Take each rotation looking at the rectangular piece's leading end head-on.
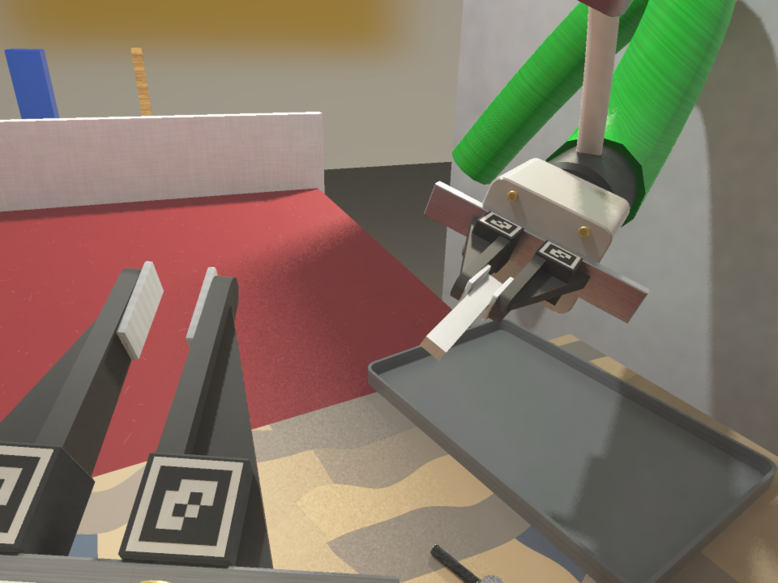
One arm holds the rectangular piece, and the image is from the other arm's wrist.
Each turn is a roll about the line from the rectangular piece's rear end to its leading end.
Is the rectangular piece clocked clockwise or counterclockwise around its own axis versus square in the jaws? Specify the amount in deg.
10° clockwise
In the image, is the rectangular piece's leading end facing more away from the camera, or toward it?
toward
